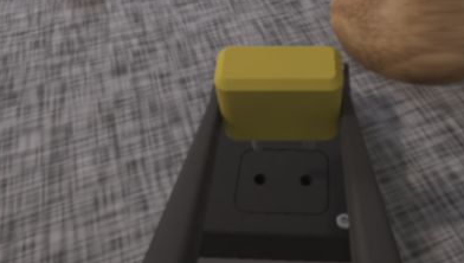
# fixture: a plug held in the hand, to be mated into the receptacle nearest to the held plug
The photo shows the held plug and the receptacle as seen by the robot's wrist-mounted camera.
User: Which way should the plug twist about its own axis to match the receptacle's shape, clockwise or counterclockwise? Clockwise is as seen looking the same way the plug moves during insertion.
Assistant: Clockwise
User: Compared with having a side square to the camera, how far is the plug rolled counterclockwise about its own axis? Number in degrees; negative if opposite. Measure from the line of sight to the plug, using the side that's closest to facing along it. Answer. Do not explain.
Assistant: -4
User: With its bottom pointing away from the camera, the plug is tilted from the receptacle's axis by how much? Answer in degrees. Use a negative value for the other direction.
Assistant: 7
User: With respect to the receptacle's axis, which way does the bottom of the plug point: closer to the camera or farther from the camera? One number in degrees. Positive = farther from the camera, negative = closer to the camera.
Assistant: 7
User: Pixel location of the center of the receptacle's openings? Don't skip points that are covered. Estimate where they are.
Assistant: (283, 179)
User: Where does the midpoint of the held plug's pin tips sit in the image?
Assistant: (283, 146)
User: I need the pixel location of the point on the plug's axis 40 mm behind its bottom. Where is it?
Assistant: (280, 81)
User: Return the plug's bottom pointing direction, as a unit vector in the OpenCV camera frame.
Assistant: [0.00, 0.66, 0.75]
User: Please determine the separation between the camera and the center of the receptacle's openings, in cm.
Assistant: 19.6 cm
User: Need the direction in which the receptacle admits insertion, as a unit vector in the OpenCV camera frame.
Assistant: [0.00, 0.74, 0.67]
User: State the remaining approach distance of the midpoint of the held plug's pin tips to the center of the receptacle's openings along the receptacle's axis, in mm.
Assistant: 23.0 mm
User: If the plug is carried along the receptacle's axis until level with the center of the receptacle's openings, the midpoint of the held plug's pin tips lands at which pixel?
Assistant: (285, 179)
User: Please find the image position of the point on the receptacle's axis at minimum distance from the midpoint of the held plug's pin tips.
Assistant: (281, 145)
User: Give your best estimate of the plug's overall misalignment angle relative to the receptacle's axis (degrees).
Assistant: 7 deg
